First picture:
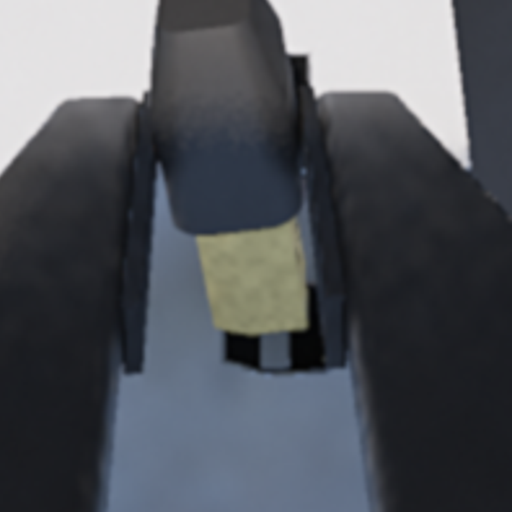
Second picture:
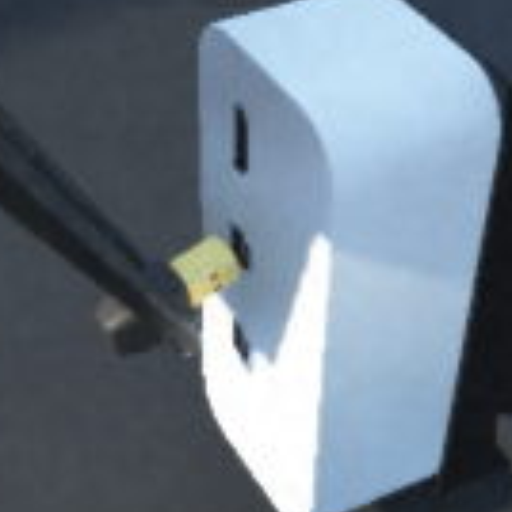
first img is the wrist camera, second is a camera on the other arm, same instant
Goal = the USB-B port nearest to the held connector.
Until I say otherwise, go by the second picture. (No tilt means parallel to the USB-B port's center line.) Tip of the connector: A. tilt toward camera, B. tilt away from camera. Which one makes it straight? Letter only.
B
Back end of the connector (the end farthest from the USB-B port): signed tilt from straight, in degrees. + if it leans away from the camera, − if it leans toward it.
4°
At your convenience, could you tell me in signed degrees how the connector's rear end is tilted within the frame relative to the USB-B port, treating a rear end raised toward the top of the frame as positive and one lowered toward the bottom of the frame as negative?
-13°
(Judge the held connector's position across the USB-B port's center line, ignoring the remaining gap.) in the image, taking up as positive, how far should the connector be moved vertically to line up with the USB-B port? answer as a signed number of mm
+1.0 mm
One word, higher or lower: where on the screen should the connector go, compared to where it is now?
higher
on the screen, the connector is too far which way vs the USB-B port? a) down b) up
a
